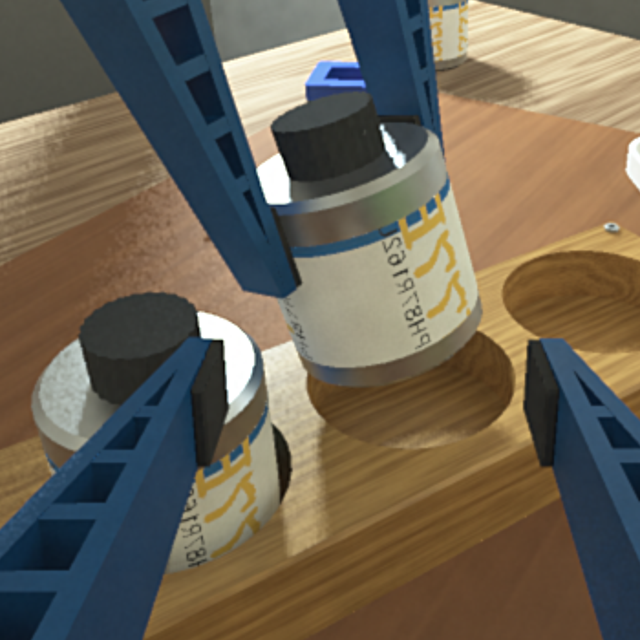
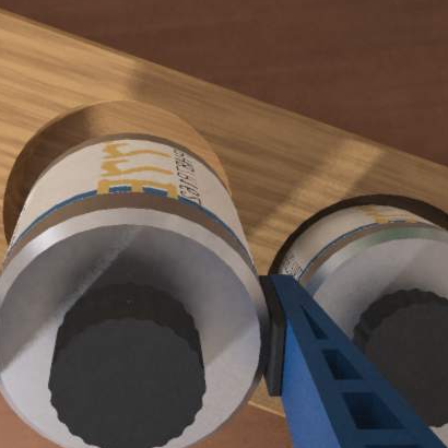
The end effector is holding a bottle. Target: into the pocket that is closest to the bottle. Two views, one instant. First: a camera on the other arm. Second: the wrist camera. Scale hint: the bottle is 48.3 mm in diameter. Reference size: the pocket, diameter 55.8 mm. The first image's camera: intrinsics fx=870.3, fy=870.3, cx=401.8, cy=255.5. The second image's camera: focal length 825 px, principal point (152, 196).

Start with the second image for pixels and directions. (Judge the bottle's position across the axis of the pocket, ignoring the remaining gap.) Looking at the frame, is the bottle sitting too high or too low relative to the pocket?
Too low

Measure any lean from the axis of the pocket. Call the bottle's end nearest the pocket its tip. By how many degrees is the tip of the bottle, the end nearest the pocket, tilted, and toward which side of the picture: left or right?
5° to the left

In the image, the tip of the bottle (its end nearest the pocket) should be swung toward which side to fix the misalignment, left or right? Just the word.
right

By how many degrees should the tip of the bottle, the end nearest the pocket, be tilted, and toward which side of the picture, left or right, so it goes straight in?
5° to the right

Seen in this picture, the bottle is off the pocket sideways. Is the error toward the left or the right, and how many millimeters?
Toward the right, 4.5 mm

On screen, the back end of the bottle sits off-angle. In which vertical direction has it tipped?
Down

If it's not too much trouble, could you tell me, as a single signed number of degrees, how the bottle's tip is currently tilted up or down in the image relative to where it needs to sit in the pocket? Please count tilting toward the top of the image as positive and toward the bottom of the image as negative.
+14°
